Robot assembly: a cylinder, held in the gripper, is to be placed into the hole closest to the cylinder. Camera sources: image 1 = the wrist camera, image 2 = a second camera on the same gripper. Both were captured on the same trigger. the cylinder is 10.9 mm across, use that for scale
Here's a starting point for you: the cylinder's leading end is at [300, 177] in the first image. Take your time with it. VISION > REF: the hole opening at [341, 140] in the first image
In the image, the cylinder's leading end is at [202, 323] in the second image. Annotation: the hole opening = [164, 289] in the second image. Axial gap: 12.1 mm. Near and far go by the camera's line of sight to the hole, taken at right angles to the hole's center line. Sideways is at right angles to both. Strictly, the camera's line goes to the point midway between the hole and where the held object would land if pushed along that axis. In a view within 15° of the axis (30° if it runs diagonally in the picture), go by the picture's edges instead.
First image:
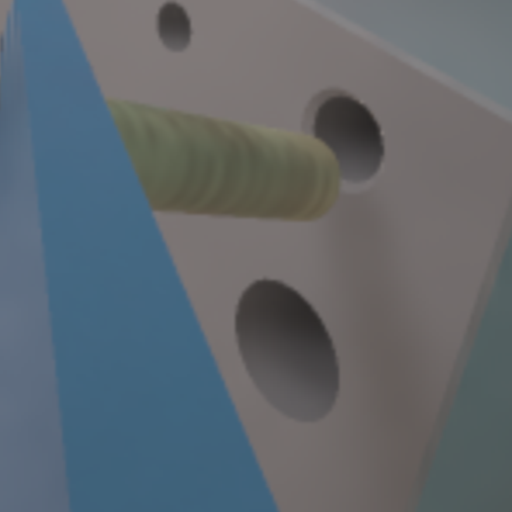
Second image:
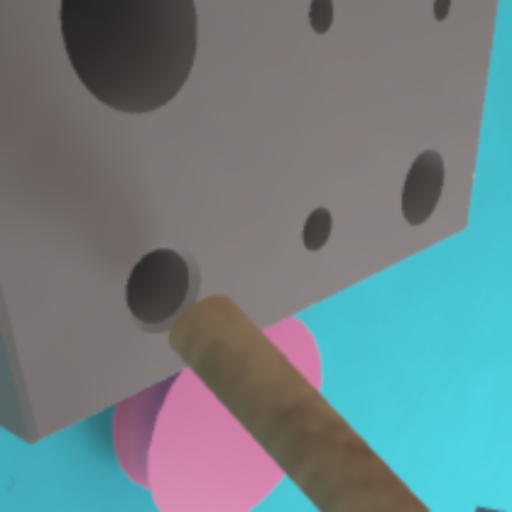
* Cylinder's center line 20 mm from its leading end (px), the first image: [215, 166]
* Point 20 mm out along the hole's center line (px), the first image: [234, 169]
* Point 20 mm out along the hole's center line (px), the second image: [264, 336]
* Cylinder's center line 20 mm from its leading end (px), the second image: [293, 422]
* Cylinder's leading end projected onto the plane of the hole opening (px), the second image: [142, 295]
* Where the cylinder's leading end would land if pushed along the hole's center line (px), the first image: [364, 159]
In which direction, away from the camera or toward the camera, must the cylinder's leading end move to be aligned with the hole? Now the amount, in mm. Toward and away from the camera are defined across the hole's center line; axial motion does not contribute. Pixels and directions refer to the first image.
Away, 2.7 mm
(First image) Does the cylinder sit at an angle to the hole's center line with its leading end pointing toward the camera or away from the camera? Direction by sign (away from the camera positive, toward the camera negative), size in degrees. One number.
+19
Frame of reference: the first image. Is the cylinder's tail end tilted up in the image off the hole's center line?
Yes
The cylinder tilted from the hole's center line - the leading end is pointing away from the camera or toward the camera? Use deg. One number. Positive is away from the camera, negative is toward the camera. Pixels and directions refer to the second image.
-9
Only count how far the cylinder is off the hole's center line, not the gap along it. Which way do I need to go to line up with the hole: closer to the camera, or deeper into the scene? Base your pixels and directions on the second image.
Deeper into the scene.
